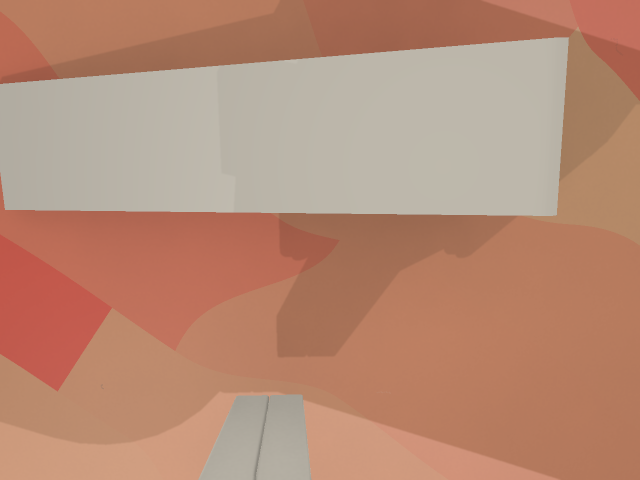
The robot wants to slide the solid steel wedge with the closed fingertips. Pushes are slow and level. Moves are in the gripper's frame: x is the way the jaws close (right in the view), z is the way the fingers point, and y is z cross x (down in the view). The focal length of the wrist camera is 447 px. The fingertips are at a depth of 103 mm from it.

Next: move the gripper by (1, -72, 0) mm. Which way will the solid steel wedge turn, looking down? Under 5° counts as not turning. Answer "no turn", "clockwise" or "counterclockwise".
clockwise

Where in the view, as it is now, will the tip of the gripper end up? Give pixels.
(266, 93)

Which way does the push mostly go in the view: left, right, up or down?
up
